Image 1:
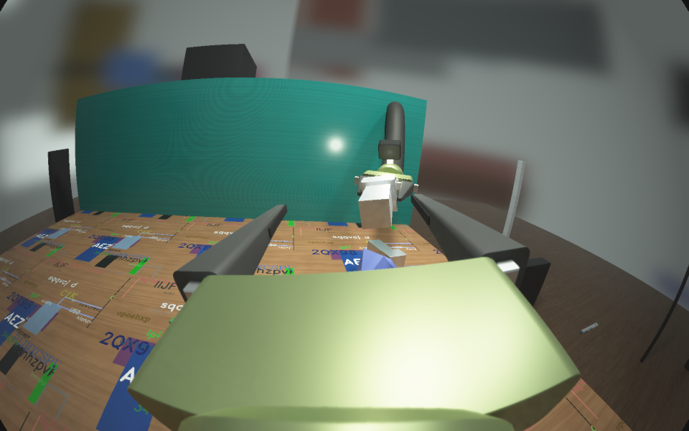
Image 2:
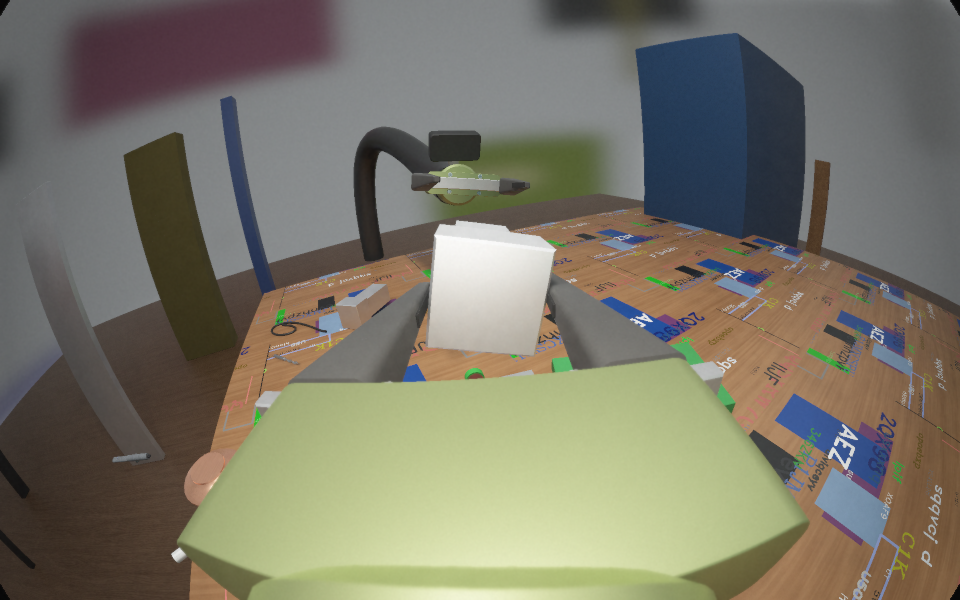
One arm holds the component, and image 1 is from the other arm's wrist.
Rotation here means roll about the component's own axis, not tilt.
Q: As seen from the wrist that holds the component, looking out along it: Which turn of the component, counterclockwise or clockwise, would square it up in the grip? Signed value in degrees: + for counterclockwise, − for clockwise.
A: 12.2
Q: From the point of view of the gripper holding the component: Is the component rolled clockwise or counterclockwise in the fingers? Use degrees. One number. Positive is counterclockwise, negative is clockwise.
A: -12.2
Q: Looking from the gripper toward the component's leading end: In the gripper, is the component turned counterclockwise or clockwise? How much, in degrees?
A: 12.2° clockwise
